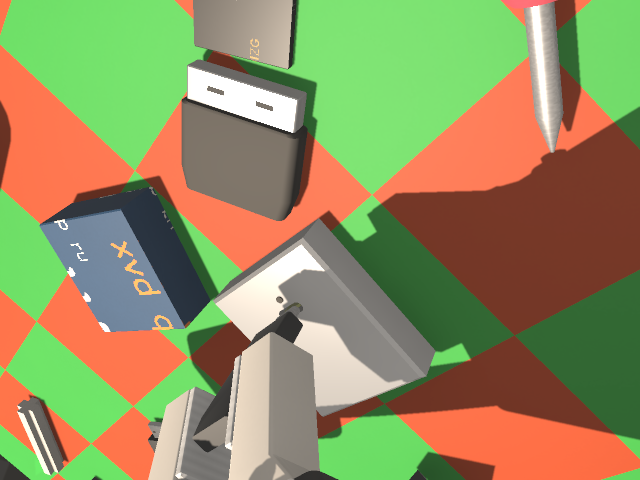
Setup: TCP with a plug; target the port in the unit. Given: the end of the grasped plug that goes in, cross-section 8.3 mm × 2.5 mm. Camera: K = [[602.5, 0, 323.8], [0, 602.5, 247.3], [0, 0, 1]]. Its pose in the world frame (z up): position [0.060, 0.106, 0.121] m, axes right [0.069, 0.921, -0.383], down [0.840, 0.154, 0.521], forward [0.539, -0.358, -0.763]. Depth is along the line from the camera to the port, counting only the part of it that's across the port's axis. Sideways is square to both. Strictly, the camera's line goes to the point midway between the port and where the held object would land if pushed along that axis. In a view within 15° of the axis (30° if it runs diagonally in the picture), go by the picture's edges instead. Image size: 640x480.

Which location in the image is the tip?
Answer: (288, 314)
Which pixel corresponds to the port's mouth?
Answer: (290, 311)
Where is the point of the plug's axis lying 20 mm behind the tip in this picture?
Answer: (261, 359)
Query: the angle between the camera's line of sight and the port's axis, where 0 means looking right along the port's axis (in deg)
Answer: 47
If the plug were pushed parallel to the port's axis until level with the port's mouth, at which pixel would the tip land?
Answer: (291, 311)
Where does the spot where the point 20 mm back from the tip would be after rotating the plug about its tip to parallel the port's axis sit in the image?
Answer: (252, 365)
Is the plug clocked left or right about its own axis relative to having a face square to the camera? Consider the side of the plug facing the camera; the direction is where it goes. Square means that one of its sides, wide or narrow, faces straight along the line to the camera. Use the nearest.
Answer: Right
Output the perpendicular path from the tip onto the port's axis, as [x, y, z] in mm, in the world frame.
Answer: [0.0, 0.0, 0.0]
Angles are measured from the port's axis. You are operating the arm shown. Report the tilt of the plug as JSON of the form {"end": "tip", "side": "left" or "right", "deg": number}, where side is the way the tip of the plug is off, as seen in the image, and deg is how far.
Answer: {"end": "tip", "side": "left", "deg": 3}
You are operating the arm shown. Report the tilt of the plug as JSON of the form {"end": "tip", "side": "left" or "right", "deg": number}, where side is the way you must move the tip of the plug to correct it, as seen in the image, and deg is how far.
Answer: {"end": "tip", "side": "right", "deg": 3}
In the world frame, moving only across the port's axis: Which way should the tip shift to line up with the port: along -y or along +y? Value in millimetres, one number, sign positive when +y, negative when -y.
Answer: 0.0
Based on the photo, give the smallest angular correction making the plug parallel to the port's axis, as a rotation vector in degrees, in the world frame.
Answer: [8, 7, 0]
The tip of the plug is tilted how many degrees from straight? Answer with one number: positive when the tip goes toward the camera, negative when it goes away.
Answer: -10°
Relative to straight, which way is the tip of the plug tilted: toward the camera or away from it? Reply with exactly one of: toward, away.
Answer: away
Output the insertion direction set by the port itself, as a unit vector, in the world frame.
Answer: [0.00, 0.00, -1.00]
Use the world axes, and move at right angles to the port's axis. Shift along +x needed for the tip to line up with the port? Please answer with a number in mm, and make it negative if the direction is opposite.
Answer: 0.0
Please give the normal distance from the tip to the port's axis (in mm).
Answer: 0.1
